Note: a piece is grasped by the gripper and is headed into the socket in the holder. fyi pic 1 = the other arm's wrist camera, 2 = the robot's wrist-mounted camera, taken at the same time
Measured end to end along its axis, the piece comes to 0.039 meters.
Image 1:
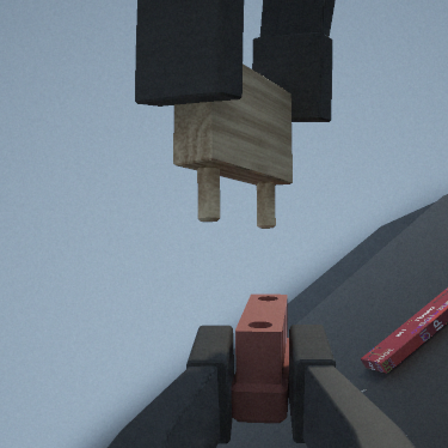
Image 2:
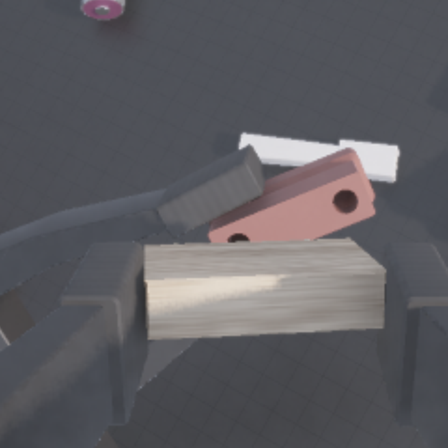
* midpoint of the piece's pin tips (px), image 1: (240, 224)
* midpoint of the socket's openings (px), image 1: (264, 310)
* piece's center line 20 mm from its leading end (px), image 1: (239, 144)
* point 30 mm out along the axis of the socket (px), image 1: (264, 198)
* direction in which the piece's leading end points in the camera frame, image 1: [0.01, 0.99, 0.17]
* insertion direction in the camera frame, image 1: [0.00, 0.94, 0.35]
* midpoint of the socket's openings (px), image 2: (291, 223)
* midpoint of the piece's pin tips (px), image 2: (241, 252)
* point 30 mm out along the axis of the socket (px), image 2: (294, 265)
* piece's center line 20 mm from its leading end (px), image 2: (253, 276)
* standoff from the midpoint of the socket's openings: 24.1 mm
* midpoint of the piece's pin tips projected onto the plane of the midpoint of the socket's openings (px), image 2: (245, 220)
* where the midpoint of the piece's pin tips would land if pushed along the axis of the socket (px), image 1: (241, 320)
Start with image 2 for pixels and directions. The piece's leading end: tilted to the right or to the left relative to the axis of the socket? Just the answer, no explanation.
left
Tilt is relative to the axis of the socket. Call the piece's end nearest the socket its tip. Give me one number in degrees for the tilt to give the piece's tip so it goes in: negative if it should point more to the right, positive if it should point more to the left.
-8.8°
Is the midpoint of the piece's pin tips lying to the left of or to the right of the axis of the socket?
left
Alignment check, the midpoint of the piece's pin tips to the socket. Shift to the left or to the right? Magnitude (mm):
10.9 mm right
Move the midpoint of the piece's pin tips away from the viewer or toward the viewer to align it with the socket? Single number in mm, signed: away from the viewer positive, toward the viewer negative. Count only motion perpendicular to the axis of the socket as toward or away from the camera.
0.6
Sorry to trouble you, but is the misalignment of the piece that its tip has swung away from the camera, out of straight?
Yes
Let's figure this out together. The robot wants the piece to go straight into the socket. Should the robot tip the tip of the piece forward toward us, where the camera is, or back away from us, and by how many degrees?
Forward toward us, 5.5 degrees.
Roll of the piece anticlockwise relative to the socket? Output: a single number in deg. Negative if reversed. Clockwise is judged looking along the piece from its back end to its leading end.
-23.4
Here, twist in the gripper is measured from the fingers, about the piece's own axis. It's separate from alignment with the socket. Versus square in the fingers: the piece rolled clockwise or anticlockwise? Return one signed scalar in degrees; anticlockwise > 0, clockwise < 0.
0.4
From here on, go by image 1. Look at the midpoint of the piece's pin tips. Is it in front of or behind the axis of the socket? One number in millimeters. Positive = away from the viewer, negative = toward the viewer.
-9.2
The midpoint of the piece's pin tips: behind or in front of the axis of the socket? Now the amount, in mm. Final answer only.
9.2 mm in front
